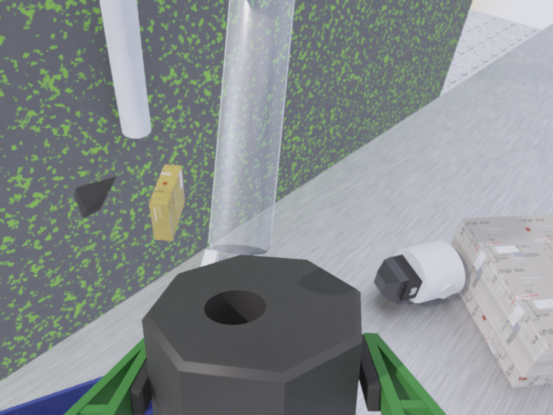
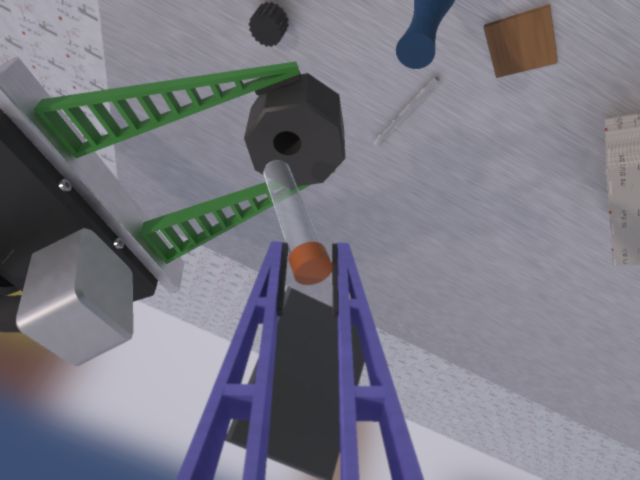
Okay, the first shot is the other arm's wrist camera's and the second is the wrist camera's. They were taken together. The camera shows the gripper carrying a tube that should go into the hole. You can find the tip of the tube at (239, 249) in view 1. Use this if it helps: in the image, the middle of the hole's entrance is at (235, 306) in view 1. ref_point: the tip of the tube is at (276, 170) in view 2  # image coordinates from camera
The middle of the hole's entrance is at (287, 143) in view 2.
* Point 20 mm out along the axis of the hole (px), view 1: (231, 199)
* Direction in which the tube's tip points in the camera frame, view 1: [-0.10, 0.99, 0.08]
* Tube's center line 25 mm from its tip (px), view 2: (292, 214)
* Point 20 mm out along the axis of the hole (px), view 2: (283, 176)
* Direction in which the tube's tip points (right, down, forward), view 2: [-0.28, -0.70, 0.65]
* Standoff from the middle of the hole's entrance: 13.2 mm
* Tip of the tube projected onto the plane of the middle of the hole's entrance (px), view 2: (278, 149)
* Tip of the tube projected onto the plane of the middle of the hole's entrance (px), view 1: (241, 320)
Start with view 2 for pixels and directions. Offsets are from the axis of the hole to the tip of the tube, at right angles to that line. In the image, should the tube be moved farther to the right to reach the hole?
Yes
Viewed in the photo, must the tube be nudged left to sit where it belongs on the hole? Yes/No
No
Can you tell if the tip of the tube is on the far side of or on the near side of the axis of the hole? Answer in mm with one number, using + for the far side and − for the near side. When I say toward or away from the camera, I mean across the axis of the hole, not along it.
3.1
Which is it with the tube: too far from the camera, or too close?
Too far from the camera, 3.1 mm.
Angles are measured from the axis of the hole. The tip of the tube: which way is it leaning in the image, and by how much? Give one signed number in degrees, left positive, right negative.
17°
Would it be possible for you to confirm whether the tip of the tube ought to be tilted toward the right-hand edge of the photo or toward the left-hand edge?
It ought to be tilted toward the right-hand edge.
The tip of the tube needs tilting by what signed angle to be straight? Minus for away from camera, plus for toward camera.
+3°
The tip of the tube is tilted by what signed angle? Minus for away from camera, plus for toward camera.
-3°
